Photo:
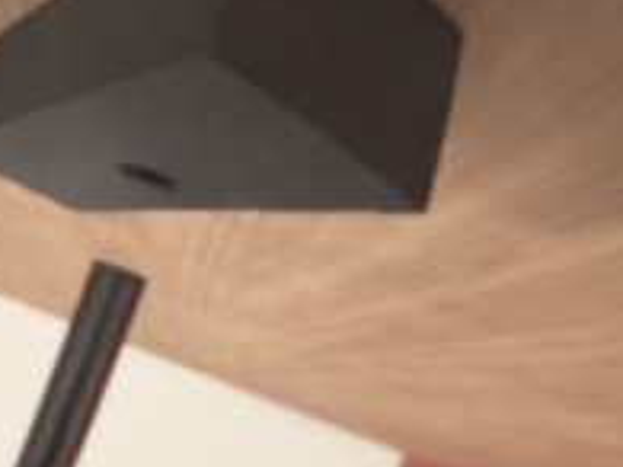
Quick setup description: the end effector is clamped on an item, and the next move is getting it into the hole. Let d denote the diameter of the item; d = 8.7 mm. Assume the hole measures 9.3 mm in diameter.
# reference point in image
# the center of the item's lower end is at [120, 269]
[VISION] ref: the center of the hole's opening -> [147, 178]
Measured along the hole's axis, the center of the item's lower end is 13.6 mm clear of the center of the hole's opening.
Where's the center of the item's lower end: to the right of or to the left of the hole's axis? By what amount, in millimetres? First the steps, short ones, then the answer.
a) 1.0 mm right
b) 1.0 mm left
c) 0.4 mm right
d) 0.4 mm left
Leading end at [120, 269], hole at [147, 178]
Gap along the axis ≈ 13.6 mm
Pushed straight in, it lands at [152, 185]
Its miss has a component of 6.9 px to the right
Scale that way ≈ 6.74 px/mm
Offset = 6.9 / 6.74 = 1.0 mm
Final answer: a
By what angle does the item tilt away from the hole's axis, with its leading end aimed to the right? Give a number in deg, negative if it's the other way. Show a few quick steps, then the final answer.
Leading end at [120, 269]
30 mm back along its center line: [47, 459]
If it were straight, that would be at [45, 458]
The difference has a component of 2.4 px to the right
At about 6.73 px/mm, that's 2.4 / 6.73 = 0.4 mm
Its tail end leans asin(0.4 / 30) = 1° that way, so its leading end points to the left
Final answer: -1
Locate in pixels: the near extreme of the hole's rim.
[150, 170]
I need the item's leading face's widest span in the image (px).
59
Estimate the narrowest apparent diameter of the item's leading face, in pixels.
6
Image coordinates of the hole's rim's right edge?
[176, 189]
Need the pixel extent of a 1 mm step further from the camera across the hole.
1.7
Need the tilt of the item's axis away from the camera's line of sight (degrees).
84
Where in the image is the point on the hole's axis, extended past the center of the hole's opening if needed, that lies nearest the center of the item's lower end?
[115, 264]
